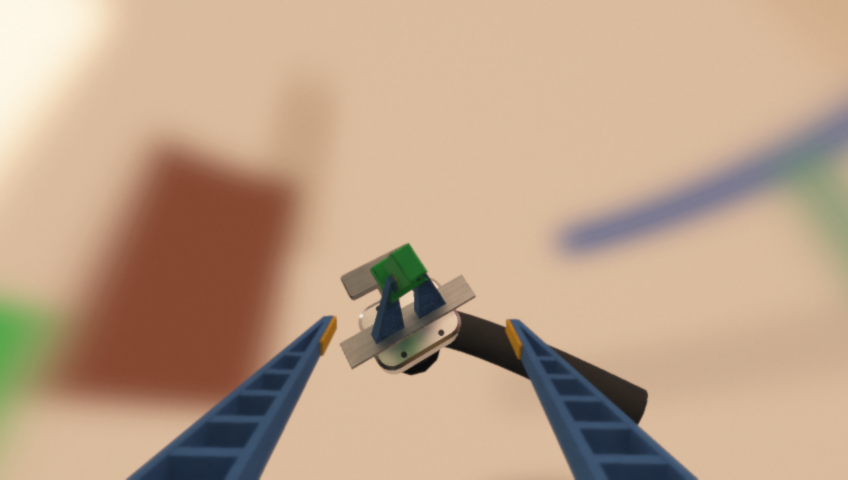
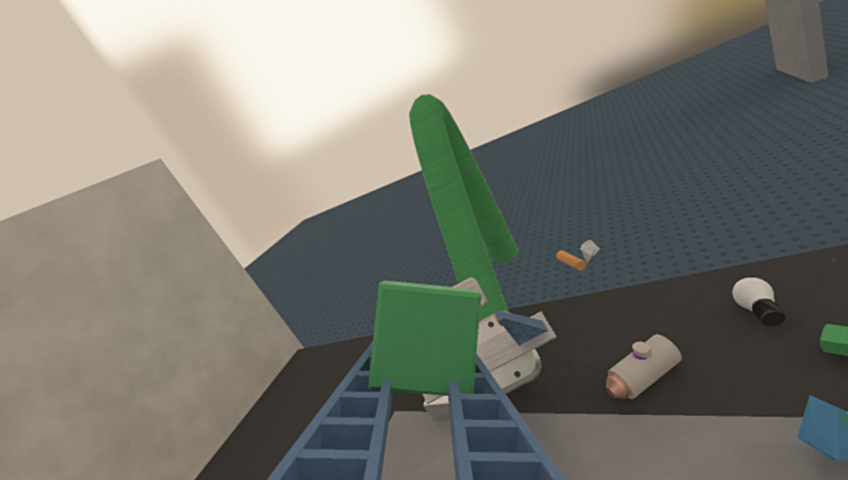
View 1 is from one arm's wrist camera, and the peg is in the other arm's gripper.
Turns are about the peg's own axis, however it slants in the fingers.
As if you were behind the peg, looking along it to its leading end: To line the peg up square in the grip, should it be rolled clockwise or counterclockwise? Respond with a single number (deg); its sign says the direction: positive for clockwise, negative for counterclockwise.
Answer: -4.6
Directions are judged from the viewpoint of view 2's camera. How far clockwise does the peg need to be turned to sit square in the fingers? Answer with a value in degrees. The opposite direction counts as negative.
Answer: -4.6
